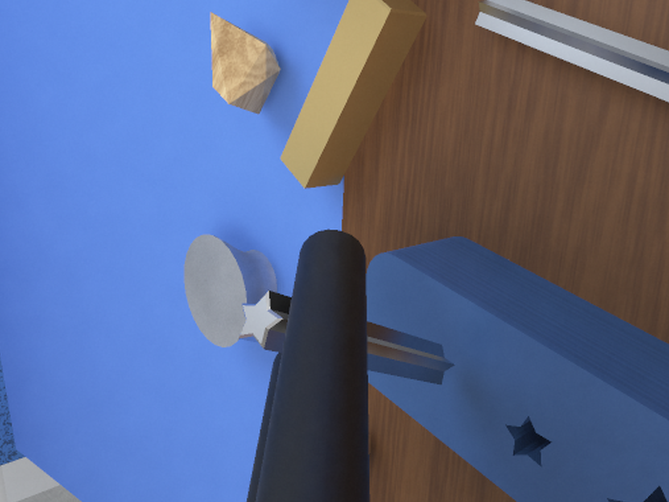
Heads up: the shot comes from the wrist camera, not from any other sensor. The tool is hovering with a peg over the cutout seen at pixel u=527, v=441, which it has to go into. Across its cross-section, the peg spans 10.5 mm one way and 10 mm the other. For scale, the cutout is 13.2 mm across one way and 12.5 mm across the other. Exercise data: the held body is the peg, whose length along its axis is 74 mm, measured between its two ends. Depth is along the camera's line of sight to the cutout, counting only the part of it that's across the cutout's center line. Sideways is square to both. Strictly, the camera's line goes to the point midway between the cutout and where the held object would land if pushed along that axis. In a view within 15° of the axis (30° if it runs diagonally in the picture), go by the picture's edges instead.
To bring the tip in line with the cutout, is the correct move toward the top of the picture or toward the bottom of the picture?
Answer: down
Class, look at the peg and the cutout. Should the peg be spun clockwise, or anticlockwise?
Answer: anticlockwise
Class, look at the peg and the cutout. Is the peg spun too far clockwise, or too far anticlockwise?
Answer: clockwise
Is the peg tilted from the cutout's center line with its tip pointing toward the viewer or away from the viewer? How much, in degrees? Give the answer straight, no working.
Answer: away, 23°
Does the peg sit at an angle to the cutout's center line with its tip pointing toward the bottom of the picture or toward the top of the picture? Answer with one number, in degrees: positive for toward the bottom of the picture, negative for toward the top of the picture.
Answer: 13
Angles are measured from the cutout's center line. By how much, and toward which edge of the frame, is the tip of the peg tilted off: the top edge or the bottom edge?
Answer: 13° toward the bottom edge
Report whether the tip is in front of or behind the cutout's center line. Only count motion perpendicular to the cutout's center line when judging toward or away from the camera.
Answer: behind
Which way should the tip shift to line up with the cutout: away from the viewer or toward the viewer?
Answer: toward
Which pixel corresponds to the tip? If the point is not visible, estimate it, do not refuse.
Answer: (436, 364)
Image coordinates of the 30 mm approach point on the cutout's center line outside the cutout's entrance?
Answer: (455, 487)
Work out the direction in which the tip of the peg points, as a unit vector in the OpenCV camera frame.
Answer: [0.57, 0.24, 0.78]
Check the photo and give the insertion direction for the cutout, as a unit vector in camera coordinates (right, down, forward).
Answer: [0.75, -0.16, 0.65]
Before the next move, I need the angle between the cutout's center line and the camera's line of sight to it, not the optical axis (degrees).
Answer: 40°
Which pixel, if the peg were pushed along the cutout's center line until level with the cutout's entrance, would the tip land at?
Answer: (456, 356)
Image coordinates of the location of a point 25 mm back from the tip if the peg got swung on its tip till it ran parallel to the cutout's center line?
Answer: (371, 392)
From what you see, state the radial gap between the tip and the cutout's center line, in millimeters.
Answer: 28.0 mm
